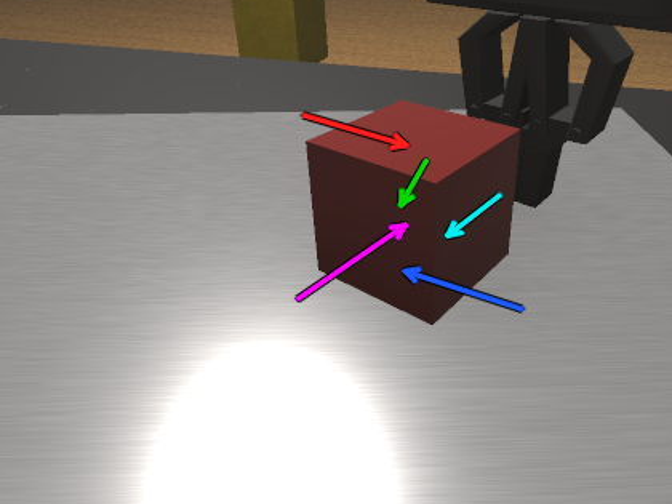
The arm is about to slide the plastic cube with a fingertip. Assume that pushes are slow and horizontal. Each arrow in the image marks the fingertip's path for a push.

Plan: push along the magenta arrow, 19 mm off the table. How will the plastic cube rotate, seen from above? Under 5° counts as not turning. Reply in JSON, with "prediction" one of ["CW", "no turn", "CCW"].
{"prediction": "no turn"}

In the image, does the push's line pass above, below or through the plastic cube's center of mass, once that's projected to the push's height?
Through it

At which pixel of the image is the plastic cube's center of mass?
(415, 202)

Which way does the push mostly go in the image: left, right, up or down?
right

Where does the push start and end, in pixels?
From (298, 298) to (405, 225)
